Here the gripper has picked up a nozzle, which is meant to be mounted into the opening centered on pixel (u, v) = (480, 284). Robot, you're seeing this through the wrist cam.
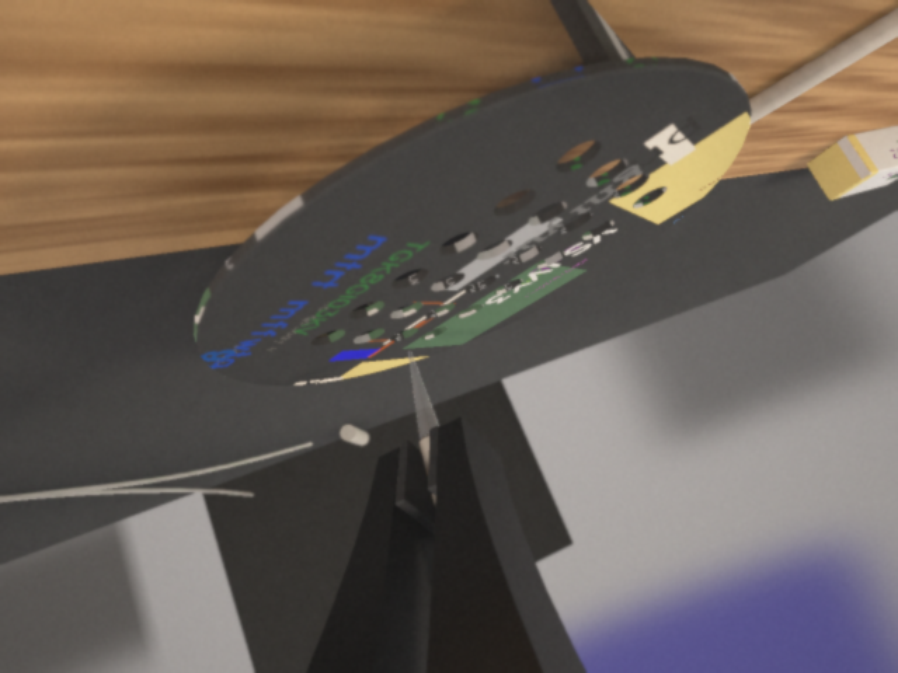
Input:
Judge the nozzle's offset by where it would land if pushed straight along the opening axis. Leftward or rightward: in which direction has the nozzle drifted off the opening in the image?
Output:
Leftward
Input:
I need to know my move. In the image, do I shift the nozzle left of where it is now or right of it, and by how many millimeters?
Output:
Right of it, 21 mm
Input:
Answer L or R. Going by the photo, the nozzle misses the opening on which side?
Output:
L
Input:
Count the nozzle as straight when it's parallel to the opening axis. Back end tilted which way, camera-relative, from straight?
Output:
Toward the camera.
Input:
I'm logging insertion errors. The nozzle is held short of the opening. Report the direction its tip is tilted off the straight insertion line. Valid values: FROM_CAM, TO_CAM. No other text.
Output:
FROM_CAM
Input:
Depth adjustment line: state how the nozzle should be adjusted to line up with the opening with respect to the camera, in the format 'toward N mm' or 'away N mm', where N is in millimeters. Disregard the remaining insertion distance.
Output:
toward 15 mm
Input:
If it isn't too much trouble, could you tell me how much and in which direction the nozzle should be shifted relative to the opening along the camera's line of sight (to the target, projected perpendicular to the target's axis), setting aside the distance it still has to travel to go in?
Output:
15 mm toward the camera
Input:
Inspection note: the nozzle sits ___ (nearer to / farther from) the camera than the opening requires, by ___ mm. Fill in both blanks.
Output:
Farther from, 15 mm
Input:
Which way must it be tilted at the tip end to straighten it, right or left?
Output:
left
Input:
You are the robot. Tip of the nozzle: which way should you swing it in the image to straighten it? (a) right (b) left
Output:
b
